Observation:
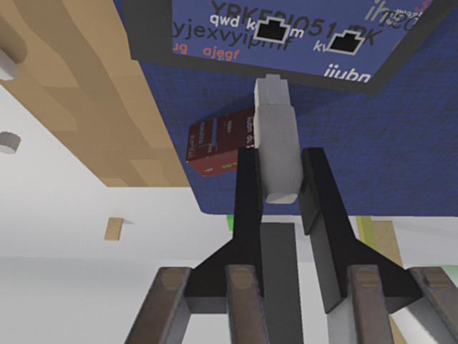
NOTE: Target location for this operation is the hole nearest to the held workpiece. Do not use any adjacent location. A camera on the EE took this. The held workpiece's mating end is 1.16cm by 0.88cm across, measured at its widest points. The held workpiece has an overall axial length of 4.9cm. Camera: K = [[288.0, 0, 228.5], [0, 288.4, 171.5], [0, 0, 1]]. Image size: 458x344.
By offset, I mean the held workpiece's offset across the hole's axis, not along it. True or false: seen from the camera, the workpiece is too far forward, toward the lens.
False
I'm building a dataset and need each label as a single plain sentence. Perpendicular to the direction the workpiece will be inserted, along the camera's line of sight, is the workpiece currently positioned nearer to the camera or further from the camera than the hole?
It is positioned further from the camera.
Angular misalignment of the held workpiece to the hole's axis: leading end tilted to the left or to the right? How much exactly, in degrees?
2.0 deg left
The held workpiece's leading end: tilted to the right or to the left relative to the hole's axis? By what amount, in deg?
2.0 deg left
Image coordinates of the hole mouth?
x=271, y=32
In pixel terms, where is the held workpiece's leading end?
x=270, y=84
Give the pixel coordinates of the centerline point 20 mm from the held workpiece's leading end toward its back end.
x=274, y=125
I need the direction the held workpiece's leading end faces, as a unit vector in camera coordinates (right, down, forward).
[0.00, -0.87, 0.49]
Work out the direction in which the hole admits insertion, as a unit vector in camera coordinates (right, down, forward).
[0.03, -0.88, 0.47]
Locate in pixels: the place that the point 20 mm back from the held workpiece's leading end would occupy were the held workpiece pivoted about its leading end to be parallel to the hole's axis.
x=272, y=126
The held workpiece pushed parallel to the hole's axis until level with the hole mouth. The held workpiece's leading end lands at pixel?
x=267, y=38
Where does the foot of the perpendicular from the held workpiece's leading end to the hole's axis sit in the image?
x=274, y=79
